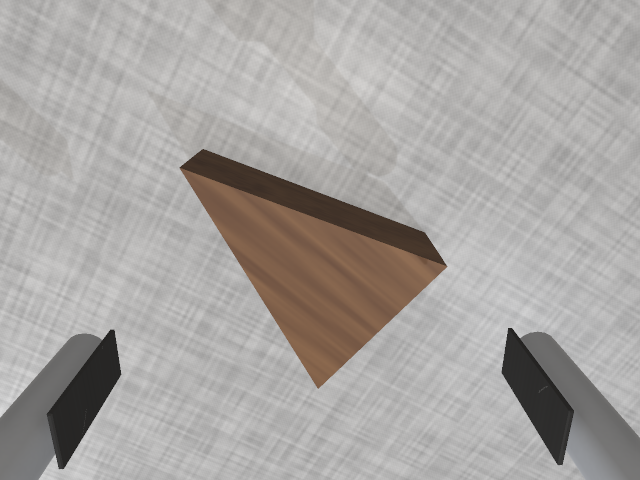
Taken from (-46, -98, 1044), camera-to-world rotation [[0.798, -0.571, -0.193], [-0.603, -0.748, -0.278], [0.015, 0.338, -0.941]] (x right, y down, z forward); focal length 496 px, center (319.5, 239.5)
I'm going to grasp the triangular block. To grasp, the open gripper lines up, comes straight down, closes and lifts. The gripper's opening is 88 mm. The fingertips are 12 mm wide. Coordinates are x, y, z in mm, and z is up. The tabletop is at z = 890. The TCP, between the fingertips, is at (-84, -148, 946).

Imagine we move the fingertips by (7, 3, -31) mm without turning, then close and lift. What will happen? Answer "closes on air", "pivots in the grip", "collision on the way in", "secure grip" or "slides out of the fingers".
secure grip

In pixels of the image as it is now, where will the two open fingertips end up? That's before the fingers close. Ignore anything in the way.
(169, 269) and (480, 268)

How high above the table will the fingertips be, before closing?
25 mm
